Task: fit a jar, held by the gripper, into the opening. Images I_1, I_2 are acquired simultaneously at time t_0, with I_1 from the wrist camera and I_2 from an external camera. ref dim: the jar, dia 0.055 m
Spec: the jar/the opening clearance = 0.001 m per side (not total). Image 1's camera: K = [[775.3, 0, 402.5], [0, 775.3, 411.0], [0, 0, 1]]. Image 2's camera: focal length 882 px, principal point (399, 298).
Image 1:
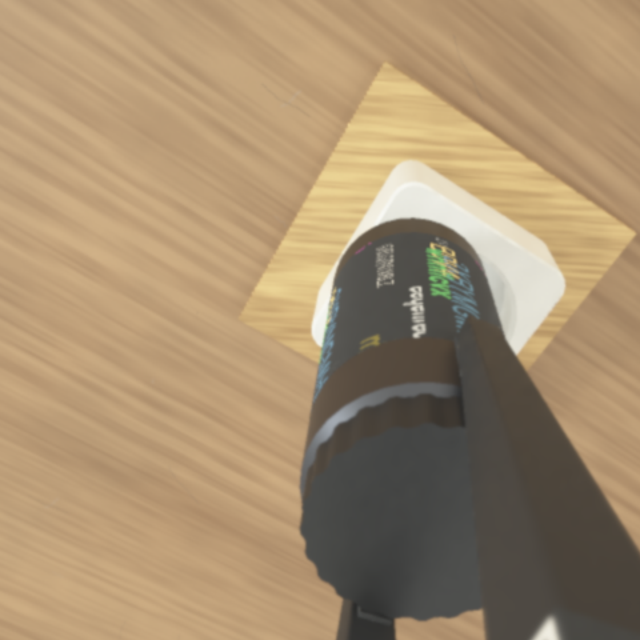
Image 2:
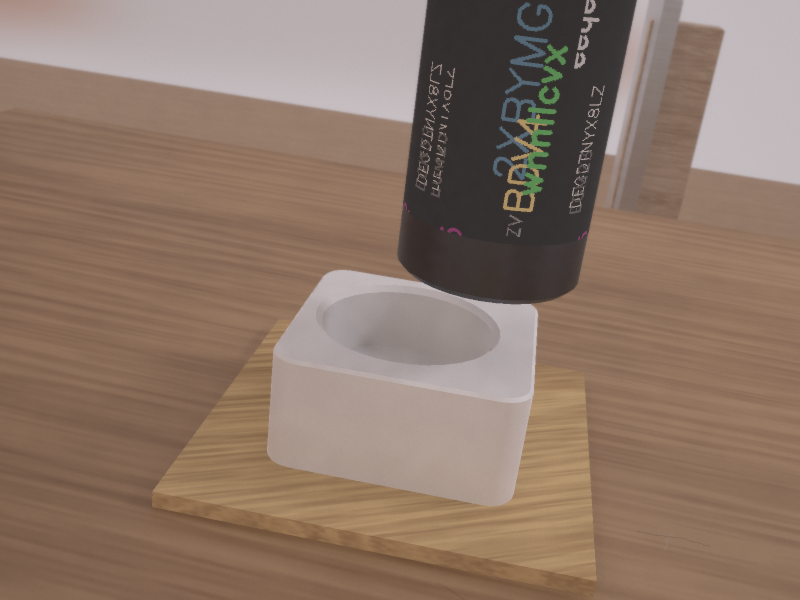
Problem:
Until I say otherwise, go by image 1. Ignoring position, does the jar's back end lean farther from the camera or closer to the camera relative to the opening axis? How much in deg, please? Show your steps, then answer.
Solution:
If it were straight, the jar would be seen about 22° from end-on
It's seen about 22° from end-on
Its back end leans 22 - 22 = 0°
Answer: 0°

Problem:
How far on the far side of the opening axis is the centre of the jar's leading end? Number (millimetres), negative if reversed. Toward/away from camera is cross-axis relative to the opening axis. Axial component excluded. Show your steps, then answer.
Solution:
Image 1: leading end at (410, 292), opening at (440, 318)
Image 2: leading end at (486, 269), opening at (408, 321)
Let g be the gap along the axis, d the offset away from image 1's camera, and s the offset to the right in image 1
s ≈ -10.4 mm
In image 1 it looks -11.0 mm out along the axis: 0.4 g + 0.91 d + 0.04 s = -11.0
In image 2 it looks 18.5 mm out along the axis: 0.91 g + 0.35 d - 0.23 s = 18.5
Solving: g = 26.7 mm, d = -23.4 mm
Answer: -23.4
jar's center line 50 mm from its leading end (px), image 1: (414, 354)
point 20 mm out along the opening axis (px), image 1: (443, 339)
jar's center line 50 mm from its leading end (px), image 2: (513, 104)
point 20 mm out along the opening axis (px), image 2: (415, 264)
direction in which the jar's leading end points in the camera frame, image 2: [-0.11, 0.91, 0.39]
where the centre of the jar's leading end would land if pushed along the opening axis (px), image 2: (473, 348)
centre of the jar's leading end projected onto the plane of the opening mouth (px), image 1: (408, 266)
